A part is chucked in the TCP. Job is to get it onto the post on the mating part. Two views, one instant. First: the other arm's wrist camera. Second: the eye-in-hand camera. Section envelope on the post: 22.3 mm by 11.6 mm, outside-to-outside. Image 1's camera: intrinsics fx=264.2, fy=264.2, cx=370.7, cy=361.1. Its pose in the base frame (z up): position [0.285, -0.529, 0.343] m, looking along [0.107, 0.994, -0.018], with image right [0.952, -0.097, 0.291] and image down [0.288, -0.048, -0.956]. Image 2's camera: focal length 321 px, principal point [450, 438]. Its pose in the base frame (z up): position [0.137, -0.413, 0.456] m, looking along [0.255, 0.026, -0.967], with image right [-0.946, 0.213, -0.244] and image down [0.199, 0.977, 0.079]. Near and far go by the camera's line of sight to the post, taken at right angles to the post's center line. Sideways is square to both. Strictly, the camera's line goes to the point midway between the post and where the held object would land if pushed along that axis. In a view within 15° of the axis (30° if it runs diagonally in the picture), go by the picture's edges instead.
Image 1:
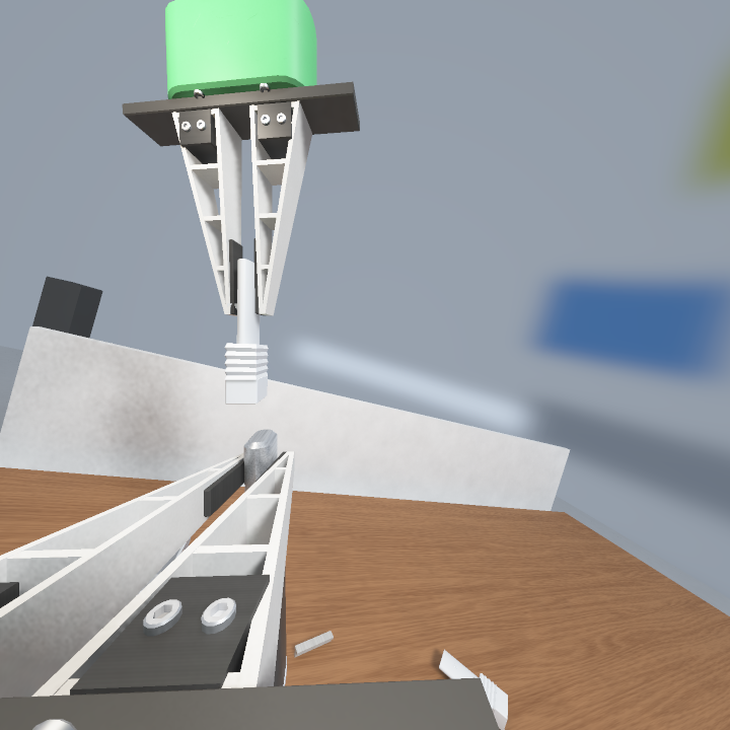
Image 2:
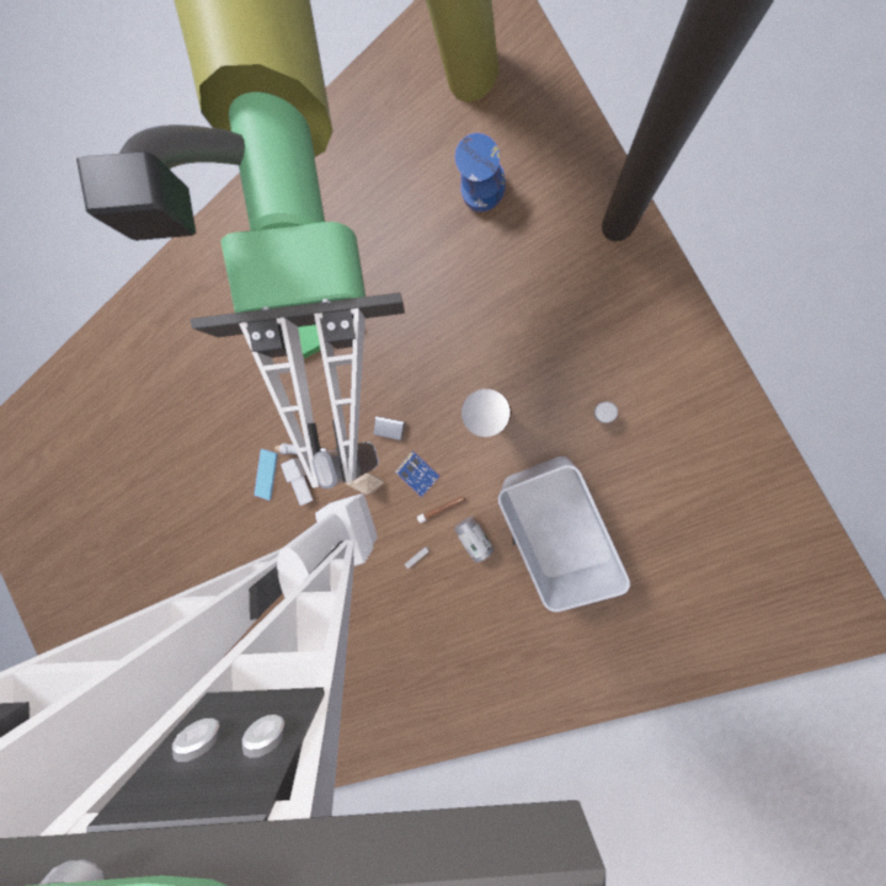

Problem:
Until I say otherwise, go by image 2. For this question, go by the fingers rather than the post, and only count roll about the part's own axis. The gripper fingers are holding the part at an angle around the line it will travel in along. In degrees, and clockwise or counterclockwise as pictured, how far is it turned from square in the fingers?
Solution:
16 degrees, counterclockwise
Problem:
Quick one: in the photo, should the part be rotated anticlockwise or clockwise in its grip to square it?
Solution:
It should be rotated clockwise in its grip.
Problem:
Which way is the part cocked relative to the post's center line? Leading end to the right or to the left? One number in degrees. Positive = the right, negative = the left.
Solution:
1
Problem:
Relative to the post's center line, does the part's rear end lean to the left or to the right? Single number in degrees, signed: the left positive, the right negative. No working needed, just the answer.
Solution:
1
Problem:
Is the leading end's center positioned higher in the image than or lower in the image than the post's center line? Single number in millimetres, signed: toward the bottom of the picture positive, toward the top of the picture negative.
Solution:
26.1
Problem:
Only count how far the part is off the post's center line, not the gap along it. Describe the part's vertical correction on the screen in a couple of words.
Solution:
Move it up
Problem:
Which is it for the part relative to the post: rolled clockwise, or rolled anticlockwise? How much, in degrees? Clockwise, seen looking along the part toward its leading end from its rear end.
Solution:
1° anticlockwise
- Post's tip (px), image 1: [261, 435]
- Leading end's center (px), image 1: [248, 399]
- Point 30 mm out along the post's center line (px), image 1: [260, 369]
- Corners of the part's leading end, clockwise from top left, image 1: [224, 404], [240, 395], [267, 395], [257, 403]
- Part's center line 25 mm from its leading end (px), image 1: [248, 354]
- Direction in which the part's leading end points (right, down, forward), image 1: [-0.03, 1.00, 0.03]
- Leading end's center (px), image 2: [357, 519]
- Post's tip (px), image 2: [323, 470]
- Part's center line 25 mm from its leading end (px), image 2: [343, 534]
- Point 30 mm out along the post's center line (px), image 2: [301, 477]
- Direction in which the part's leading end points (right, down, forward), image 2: [-0.02, -0.04, 1.00]
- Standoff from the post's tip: 11.0 mm
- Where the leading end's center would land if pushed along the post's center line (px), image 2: [362, 514]
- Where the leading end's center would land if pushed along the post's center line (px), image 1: [248, 418]
